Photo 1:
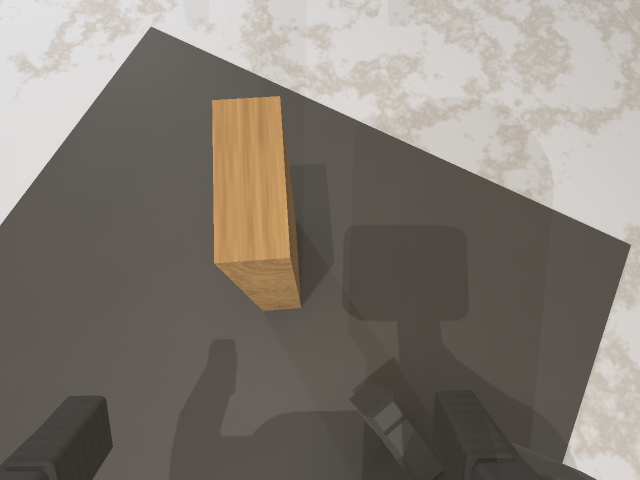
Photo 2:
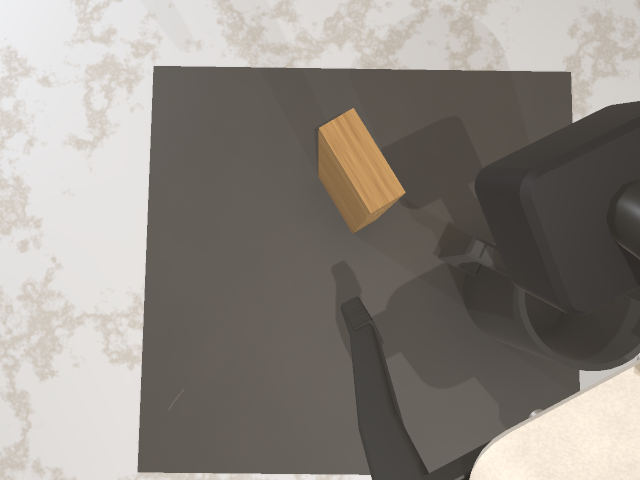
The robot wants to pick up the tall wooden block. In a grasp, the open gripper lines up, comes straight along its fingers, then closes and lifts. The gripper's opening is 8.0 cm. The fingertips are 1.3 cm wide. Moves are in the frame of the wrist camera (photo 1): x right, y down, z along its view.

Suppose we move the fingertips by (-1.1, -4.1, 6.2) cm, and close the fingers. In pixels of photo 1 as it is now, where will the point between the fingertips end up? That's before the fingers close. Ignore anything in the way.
(261, 248)

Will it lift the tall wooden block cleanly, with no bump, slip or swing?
Yes.

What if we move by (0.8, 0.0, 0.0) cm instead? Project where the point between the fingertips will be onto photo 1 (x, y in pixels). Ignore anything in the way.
(305, 419)

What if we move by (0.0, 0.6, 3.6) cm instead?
(285, 389)

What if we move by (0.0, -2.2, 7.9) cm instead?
(293, 292)
